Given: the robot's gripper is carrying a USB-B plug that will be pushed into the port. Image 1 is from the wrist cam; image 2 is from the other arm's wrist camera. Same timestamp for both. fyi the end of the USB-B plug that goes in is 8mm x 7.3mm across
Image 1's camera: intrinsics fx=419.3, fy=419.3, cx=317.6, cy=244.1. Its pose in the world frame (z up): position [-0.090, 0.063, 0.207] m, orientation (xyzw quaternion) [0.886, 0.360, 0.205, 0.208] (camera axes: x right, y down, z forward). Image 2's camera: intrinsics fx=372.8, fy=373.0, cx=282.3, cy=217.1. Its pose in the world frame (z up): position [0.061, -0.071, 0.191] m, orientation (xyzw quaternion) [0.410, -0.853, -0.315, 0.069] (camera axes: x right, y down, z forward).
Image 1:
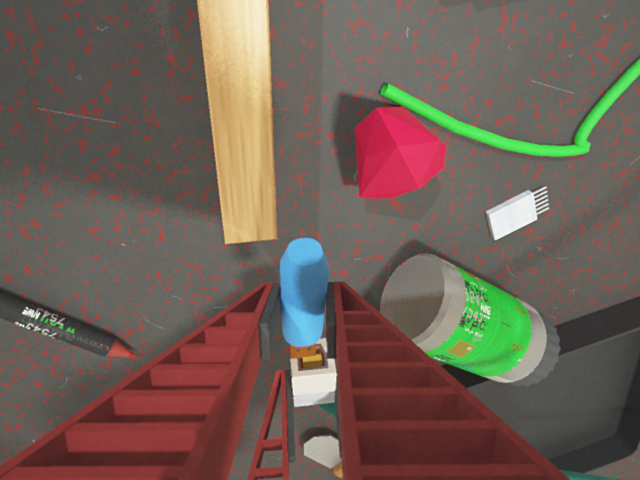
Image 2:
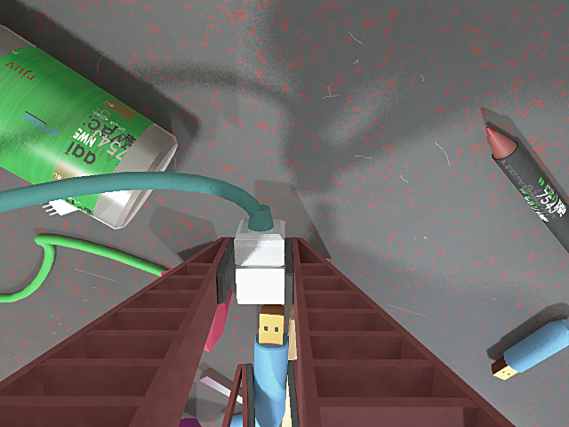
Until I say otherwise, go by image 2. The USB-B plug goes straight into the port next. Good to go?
No. Tilt the USB-B plug's tail end 2 degrees right and 4 degrees to the far side, pivoting on its leading end. Turn it 3 degrees clockwise, as seen from its tail end. Move the USB-B plug 3 mm left. Then push it straight in.

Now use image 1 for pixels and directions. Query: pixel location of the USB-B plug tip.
[301, 347]

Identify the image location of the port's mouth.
[312, 356]

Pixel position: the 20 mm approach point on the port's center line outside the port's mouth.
[311, 324]

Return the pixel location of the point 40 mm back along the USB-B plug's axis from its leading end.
[304, 275]

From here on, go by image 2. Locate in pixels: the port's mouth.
[262, 292]

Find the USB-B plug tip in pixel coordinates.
[272, 308]

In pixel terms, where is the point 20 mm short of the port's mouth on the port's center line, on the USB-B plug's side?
[263, 340]

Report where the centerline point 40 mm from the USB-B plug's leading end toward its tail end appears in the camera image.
[269, 400]

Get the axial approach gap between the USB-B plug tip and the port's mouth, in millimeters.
6 mm

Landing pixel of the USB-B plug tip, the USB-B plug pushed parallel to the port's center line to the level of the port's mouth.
[272, 291]

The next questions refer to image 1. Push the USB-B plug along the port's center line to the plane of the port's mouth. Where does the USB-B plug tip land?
[302, 357]
